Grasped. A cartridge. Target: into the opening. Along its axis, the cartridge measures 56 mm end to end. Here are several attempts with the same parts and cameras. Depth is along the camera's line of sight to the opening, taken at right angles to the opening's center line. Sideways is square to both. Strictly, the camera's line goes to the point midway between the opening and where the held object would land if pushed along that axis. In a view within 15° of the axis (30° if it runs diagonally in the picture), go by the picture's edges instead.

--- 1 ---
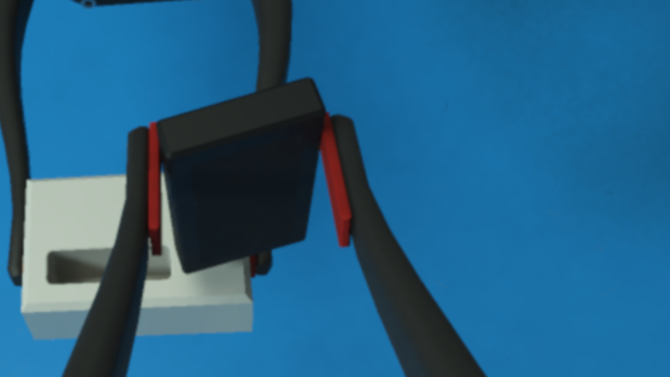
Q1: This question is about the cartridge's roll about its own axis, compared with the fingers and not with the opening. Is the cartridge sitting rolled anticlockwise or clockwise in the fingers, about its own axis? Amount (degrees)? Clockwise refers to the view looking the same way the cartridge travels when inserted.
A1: 14° anticlockwise
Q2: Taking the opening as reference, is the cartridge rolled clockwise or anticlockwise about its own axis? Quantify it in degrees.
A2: 14° anticlockwise

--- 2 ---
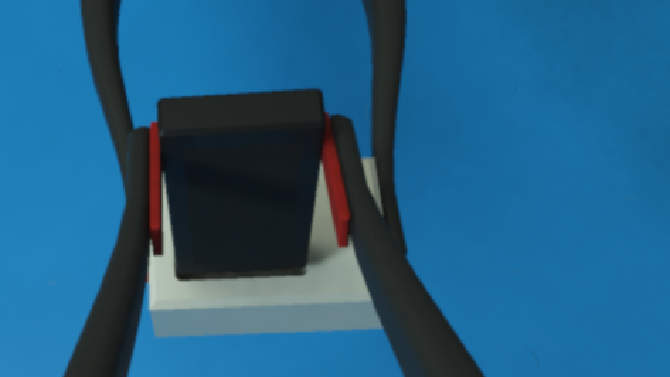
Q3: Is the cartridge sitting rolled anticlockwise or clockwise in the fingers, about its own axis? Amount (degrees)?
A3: 0°
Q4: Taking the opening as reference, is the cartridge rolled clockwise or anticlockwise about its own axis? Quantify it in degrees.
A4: 0°

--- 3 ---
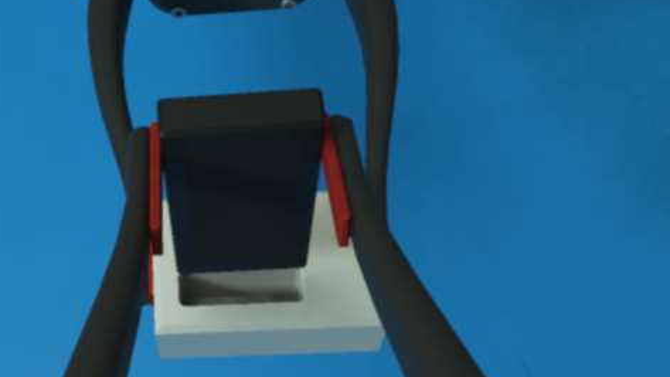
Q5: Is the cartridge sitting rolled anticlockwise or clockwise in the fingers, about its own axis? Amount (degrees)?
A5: 0°
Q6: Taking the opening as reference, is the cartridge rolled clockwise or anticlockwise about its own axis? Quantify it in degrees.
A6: 0°

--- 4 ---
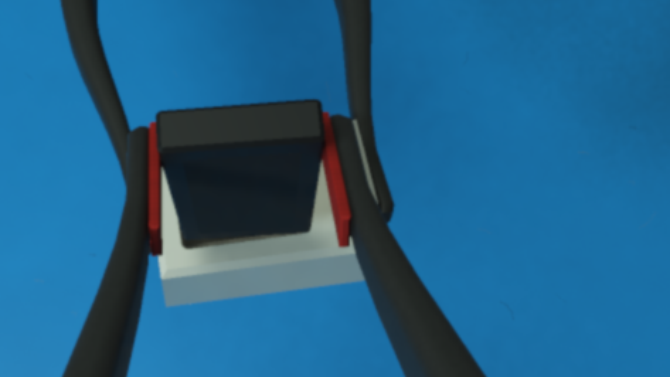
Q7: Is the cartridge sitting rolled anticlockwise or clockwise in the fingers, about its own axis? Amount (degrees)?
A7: 0°
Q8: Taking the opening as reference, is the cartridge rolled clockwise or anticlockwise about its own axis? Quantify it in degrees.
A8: 5° clockwise

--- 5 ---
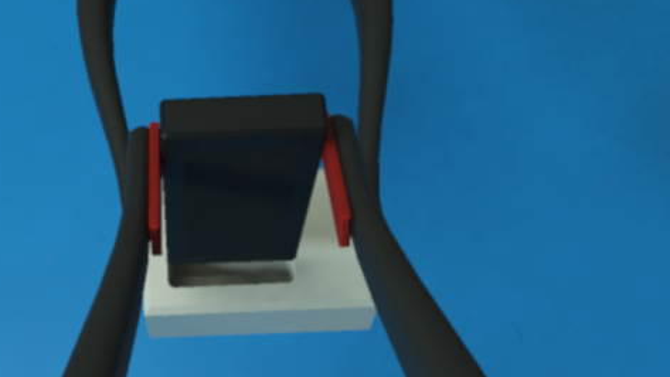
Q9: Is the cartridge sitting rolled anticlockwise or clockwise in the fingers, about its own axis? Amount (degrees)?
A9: 0°
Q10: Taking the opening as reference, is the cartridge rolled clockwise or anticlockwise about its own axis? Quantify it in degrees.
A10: 0°

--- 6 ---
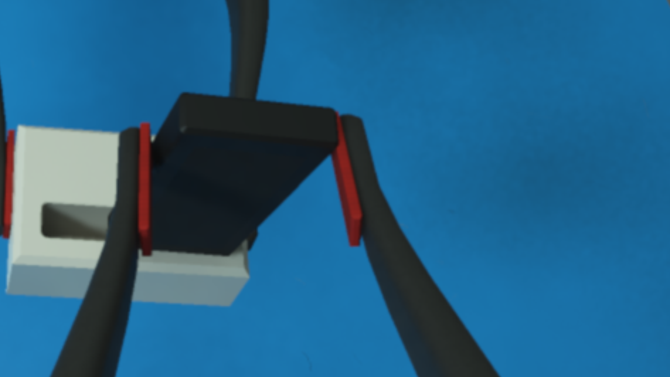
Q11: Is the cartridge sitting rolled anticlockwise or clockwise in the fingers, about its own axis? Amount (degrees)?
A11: 2° clockwise
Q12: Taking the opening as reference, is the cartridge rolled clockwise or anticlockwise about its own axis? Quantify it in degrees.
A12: 0°
